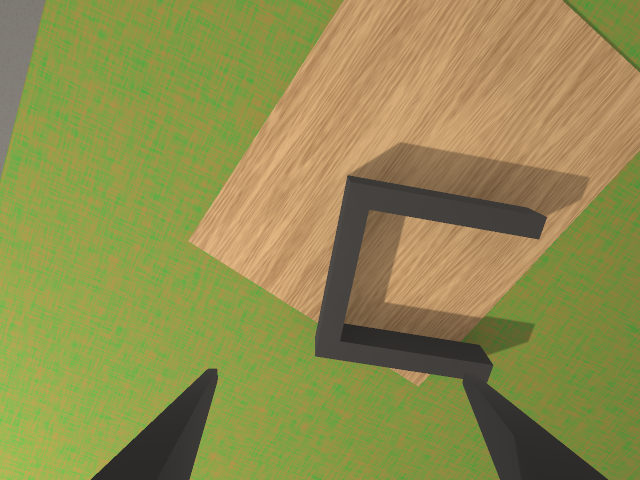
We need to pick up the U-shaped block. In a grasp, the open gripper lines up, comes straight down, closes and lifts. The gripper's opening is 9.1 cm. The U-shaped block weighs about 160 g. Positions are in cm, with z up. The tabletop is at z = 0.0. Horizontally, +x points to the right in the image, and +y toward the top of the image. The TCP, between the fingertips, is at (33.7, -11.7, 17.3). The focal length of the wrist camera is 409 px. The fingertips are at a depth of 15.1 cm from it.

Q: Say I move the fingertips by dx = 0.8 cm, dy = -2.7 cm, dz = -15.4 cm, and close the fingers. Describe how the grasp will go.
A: It's held firmly, and lifts cleanly.
